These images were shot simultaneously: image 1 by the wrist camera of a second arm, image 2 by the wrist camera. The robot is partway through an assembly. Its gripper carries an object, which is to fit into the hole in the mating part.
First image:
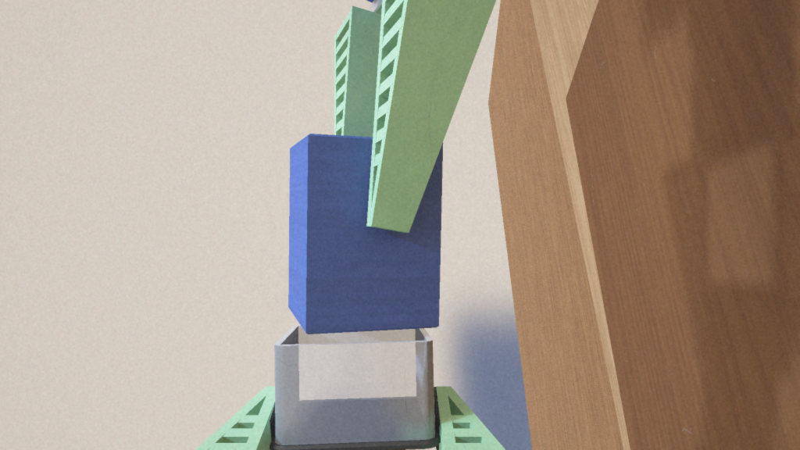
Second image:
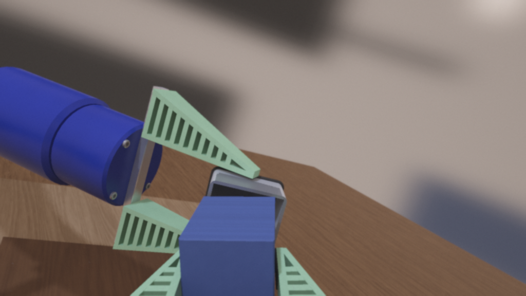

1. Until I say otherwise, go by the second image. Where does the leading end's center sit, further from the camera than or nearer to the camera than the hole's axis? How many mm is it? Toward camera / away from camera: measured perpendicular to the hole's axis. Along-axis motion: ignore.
0.8 mm further

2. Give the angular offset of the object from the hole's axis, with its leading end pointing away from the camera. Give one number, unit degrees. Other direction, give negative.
-0.8

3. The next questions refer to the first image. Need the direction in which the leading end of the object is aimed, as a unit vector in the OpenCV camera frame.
[-0.02, 1.00, 0.05]

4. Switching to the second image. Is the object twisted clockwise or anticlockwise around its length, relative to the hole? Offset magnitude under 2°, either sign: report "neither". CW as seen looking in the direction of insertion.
anticlockwise

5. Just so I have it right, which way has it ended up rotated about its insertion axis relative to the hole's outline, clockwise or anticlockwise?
Anticlockwise

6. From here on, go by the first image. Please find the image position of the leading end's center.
(358,317)

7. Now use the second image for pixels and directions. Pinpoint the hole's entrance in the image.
(240,225)

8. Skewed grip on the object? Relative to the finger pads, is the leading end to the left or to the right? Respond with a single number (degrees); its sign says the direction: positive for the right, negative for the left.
2.8

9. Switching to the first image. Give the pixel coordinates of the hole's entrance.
(355,332)

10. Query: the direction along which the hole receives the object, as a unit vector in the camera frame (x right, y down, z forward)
[0.02, 1.00, -0.04]

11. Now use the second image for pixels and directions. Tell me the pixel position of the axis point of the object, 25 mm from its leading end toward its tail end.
(234,251)

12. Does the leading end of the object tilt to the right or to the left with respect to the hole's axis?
right

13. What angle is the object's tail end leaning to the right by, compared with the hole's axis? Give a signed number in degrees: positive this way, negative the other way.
-5.3

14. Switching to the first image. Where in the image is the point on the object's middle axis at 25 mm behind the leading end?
(359,233)

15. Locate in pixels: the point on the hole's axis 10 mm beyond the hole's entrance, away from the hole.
(355,298)

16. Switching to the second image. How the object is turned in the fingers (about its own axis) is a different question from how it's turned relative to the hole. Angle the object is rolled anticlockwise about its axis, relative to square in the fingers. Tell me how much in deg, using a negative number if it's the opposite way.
0.2

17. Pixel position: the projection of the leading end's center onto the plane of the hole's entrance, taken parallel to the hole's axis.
(240,226)

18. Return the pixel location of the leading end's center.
(240,229)

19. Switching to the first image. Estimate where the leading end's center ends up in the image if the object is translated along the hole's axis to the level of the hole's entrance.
(358,332)

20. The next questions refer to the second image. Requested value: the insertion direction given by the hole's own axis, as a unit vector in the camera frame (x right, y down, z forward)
[-0.05, -0.19, 0.98]

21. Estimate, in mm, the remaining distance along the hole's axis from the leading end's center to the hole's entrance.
4.3 mm

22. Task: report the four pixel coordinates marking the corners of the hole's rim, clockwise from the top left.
(213,183), (284,199), (265,264), (197,250)

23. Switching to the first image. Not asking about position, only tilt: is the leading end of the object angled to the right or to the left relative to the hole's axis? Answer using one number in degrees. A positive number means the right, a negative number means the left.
-1.9

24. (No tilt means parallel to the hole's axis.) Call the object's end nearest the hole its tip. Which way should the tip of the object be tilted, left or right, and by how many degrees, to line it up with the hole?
Right, 1.9 degrees

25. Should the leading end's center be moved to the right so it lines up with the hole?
no

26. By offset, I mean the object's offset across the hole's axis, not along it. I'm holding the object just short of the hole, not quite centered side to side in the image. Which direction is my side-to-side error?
Rightward.
